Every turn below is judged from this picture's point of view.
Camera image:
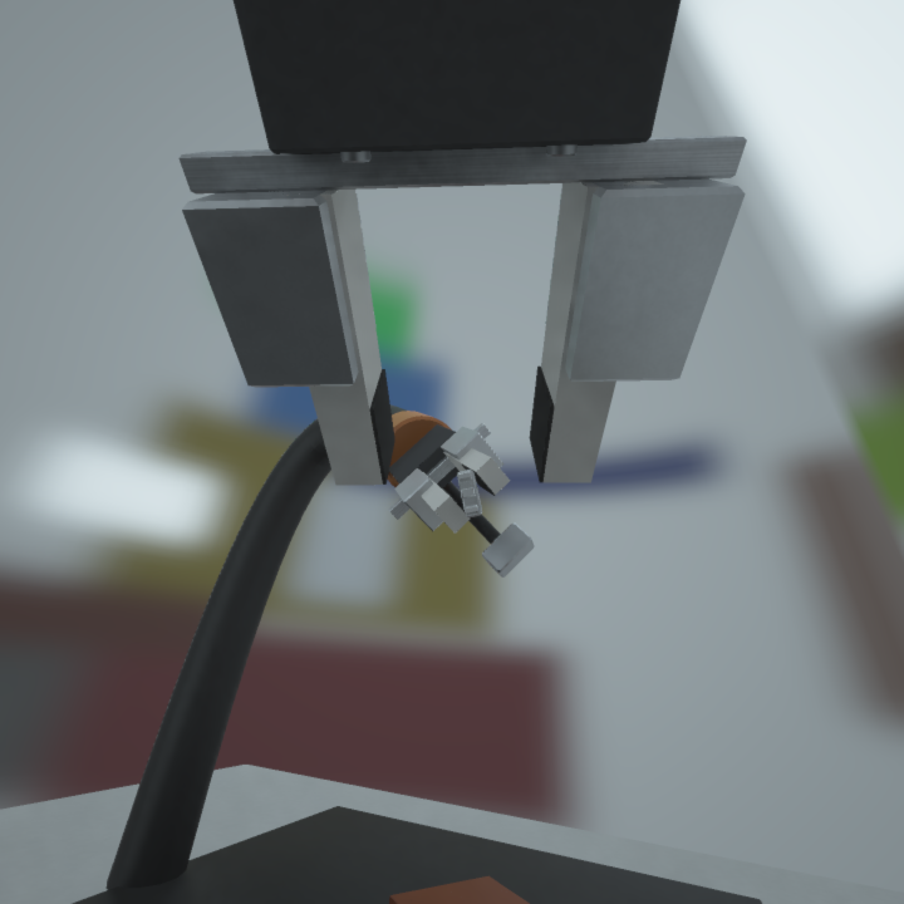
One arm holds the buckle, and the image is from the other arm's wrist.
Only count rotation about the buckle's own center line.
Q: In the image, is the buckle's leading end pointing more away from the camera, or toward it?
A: Toward
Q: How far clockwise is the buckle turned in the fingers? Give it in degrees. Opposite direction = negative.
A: 32
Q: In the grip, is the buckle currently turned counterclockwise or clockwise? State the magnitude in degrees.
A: 32 deg clockwise
